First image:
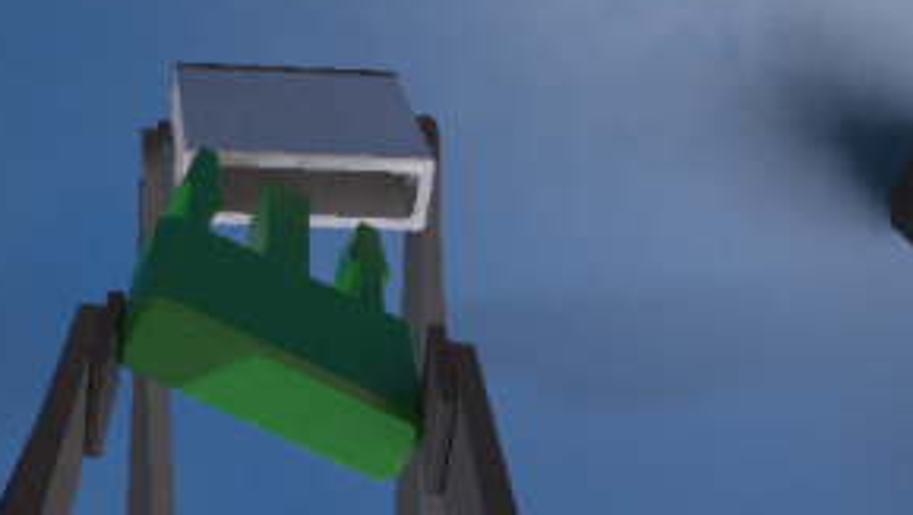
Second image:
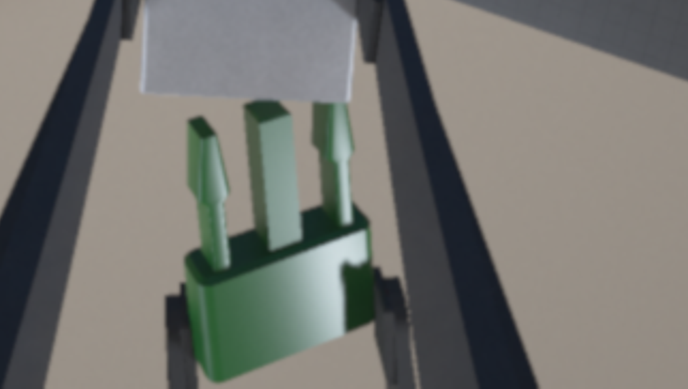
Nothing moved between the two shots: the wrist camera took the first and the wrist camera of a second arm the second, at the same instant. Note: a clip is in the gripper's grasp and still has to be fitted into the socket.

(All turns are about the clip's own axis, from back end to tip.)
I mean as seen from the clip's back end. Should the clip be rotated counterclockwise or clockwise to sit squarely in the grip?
Counterclockwise
